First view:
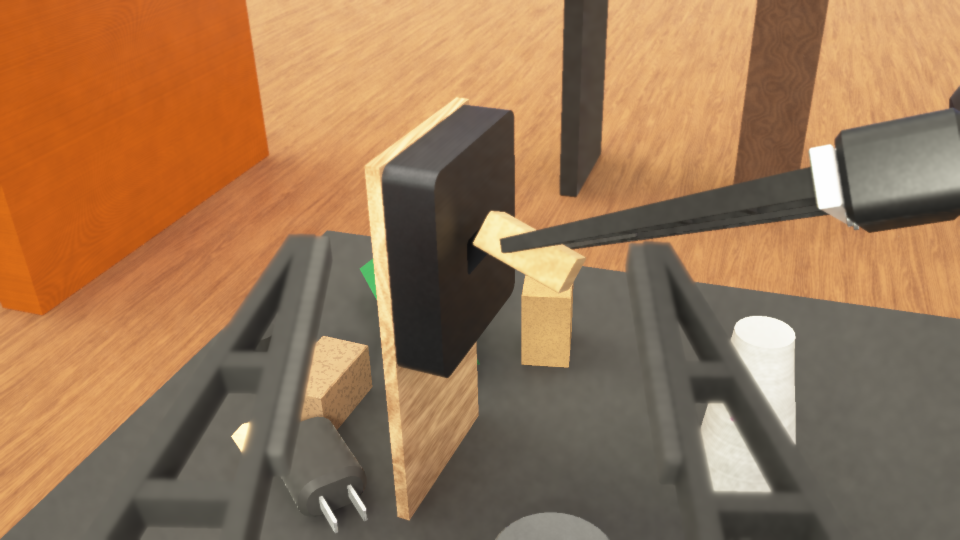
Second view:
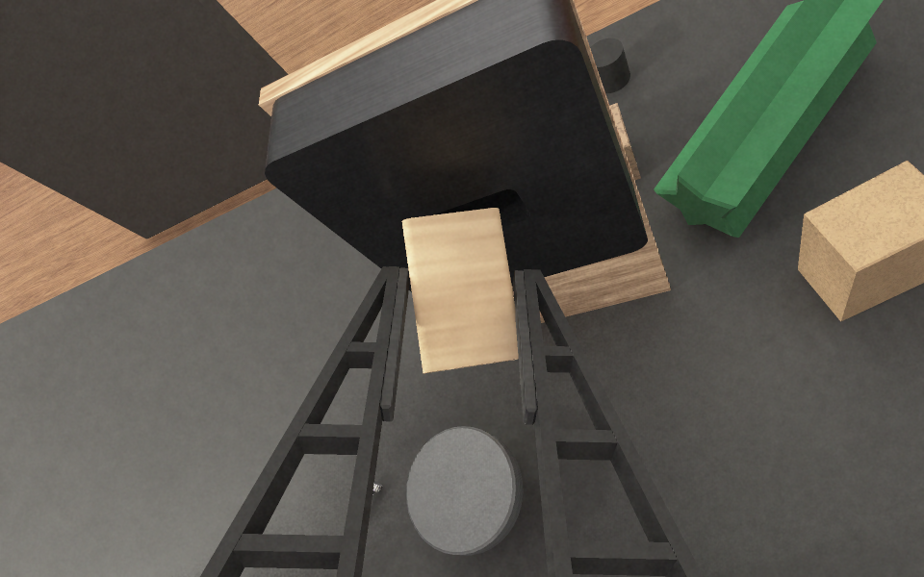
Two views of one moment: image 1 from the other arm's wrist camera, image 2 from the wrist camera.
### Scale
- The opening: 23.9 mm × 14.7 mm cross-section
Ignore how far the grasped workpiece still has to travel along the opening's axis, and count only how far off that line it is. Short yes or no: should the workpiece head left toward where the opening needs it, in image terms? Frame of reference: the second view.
No

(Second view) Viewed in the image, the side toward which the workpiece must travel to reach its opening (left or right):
Right

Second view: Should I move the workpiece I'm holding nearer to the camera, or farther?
I should move it farther.

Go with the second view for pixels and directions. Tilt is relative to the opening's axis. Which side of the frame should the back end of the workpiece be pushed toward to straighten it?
Left

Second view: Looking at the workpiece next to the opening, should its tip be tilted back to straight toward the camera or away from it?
Its tip should be tilted back away from the camera.

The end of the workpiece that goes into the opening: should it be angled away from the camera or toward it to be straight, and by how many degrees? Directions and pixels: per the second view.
Away from the camera, 20°

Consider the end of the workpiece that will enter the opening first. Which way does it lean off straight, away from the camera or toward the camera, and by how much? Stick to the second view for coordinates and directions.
Toward the camera, 20°
